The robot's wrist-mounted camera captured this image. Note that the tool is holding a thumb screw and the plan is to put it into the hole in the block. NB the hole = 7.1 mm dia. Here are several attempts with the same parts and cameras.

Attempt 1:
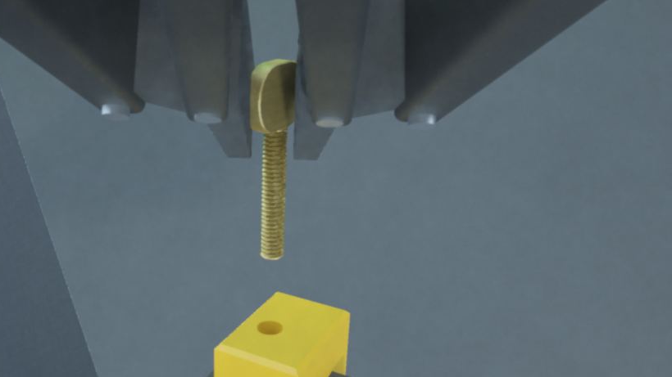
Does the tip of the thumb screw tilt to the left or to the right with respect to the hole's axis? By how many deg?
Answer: 0°
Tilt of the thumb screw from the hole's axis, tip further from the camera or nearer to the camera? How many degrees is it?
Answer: 0°
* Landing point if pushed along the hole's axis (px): (270, 327)

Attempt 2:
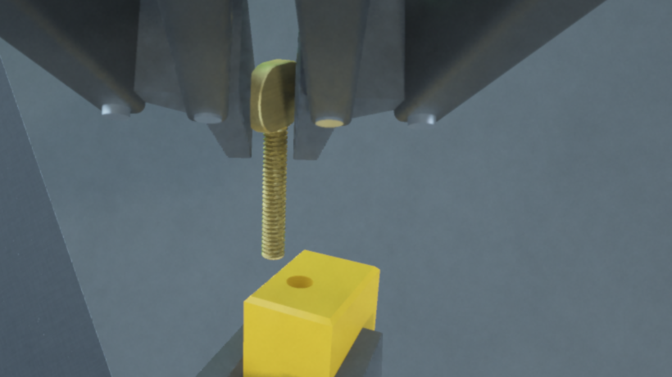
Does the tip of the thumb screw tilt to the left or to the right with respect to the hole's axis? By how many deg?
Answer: 0°
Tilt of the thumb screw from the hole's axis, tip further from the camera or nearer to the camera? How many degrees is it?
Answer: 0°
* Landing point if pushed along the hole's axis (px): (272, 281)

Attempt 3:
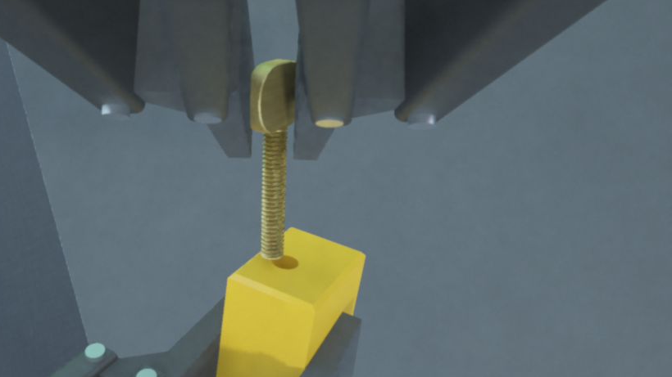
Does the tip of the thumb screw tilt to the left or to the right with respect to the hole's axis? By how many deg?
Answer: Right, 6°
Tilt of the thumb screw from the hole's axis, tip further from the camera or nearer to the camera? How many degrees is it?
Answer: Nearer, 4°
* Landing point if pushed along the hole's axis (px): (271, 261)

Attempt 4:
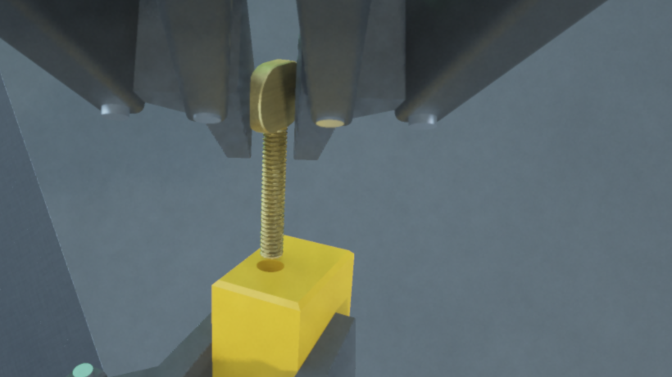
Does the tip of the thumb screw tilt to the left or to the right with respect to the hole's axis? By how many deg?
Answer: 0°
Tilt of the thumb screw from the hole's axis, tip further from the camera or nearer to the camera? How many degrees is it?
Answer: 0°
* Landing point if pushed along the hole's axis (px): (271, 261)

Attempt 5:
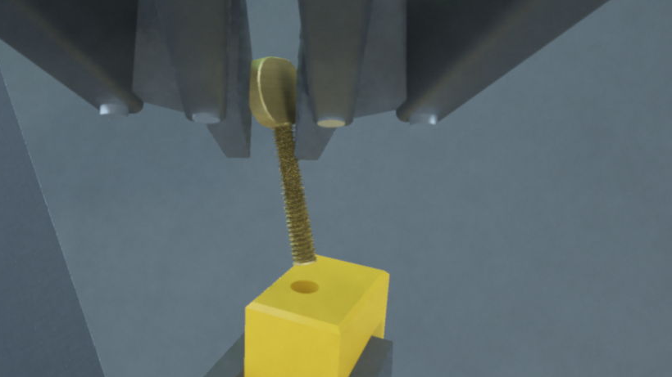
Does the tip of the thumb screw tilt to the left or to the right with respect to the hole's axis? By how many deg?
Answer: Right, 12°
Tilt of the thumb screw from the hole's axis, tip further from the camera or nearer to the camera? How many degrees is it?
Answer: Nearer, 16°
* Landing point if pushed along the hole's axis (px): (304, 289)

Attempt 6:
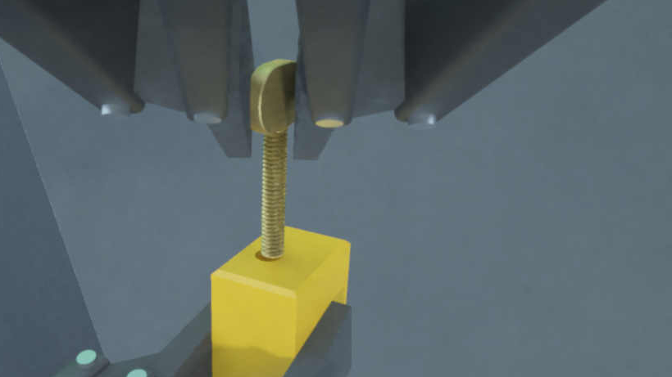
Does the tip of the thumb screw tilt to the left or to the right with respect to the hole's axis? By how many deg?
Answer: 0°
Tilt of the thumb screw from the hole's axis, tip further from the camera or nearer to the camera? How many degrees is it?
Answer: 0°
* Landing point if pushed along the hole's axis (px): (272, 257)

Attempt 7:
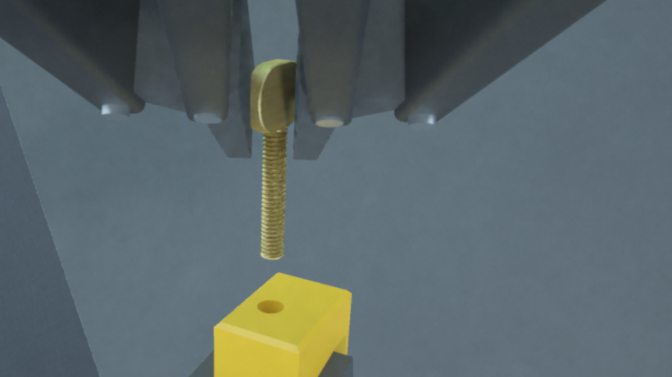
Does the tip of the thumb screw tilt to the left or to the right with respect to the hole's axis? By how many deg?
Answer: 0°
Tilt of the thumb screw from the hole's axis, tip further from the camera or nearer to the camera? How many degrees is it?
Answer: 0°
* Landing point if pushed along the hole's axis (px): (270, 306)

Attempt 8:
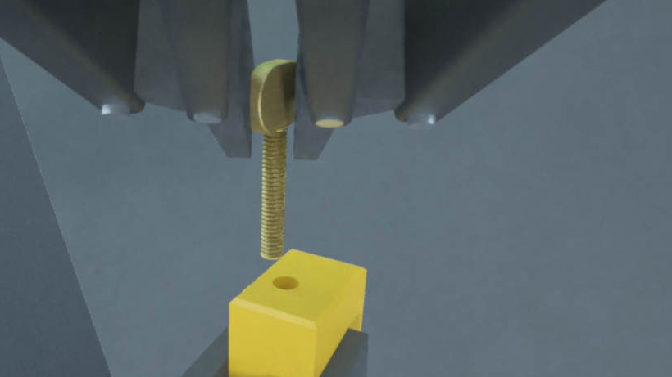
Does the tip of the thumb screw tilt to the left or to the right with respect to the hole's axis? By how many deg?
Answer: 0°
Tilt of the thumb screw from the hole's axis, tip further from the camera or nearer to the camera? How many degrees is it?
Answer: Nearer, 2°
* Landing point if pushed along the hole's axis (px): (271, 282)
